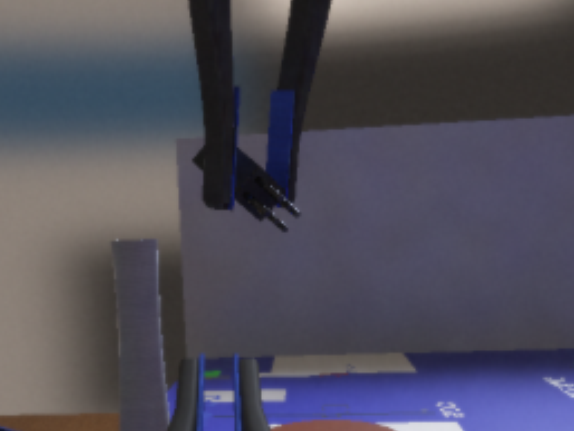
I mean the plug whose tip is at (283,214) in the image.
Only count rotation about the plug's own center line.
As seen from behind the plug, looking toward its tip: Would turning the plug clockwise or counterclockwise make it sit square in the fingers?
Clockwise
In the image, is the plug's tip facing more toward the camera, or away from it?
Toward
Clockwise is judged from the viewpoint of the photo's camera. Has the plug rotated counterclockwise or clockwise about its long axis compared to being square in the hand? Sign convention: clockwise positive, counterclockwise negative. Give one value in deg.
31
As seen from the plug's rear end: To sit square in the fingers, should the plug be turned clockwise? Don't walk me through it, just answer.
Yes
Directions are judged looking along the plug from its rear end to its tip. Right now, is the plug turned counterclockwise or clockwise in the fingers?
Counterclockwise
